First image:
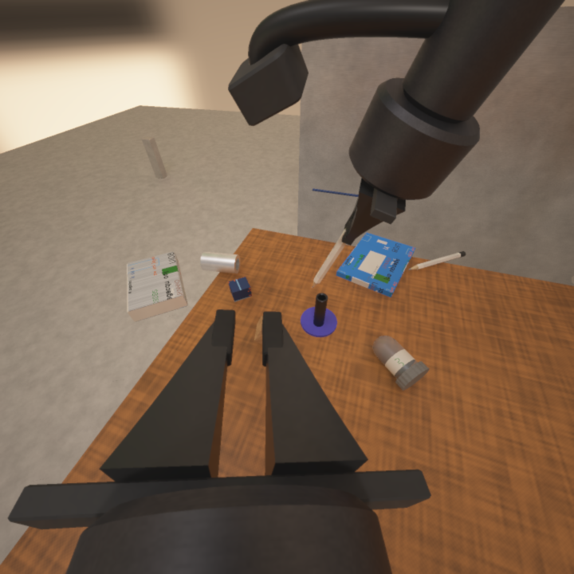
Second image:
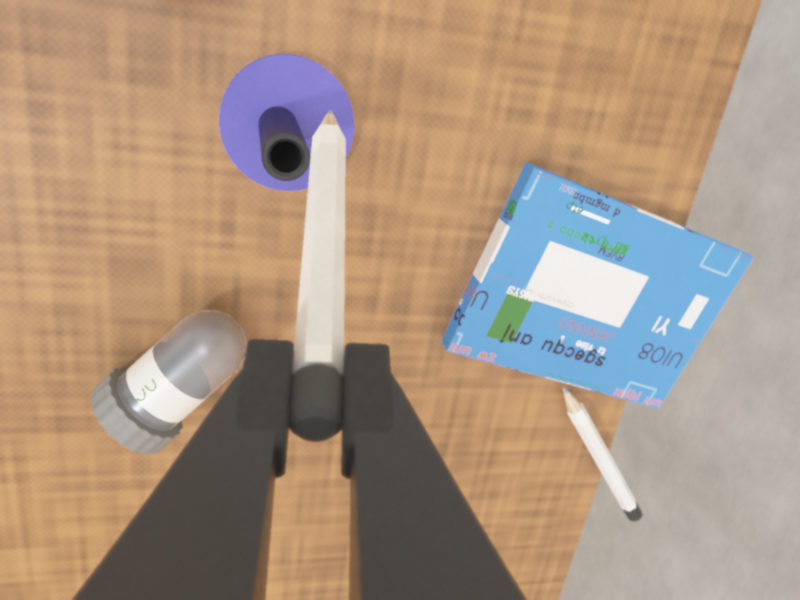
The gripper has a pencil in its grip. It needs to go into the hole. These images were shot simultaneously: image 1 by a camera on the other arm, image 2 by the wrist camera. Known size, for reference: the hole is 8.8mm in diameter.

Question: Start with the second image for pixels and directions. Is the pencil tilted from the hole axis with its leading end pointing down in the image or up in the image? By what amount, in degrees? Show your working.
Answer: Leading end at (330, 111)
50 mm back along its center line: (325, 219)
If it were straight, that would be at (359, 151)
The difference has a component of 69.7 px down in the image
At about 4.75 px/mm, that's 69.7 / 4.75 = 14.7 mm
Its tail end leans asin(14.7 / 50) = 17° that way, so its leading end points up in the image
Answer: up, 17 degrees
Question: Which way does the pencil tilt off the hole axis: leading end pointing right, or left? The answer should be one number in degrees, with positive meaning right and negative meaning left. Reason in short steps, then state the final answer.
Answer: Leading end at (330, 111)
50 mm back along its center line: (325, 219)
If it were straight, that would be at (359, 151)
The difference has a component of 35.6 px left
At about 4.82 px/mm, that's 35.6 / 4.82 = 7.4 mm
Its tail end leans asin(7.4 / 50) = 9° that way, so its leading end points right
Answer: 9
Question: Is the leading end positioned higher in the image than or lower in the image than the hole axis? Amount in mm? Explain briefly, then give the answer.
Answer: Leading end at (330, 111), hole at (286, 157)
Gap along the axis ≈ 0.3 mm
Pushed straight in, it lands at (330, 111)
Its miss has a component of 44.6 px up in the image
Scale that way ≈ 3.73 px/mm
Offset = 44.6 / 3.73 = 12.0 mm
Answer: higher, 12.0 mm
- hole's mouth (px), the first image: (321, 297)
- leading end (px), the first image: (312, 287)
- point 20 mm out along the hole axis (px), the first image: (323, 284)
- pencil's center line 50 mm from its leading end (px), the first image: (329, 261)
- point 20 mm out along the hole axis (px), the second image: (290, 175)
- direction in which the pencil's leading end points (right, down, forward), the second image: [-0.06, -0.68, 0.73]
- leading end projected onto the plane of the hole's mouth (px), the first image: (312, 287)
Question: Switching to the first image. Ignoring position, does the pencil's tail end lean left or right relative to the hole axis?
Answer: right
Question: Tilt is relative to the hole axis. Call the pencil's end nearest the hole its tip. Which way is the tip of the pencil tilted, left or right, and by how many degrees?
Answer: Left, 17 degrees
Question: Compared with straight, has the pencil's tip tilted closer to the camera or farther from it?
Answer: Farther from the camera.
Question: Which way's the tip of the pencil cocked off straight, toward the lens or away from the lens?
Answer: Away
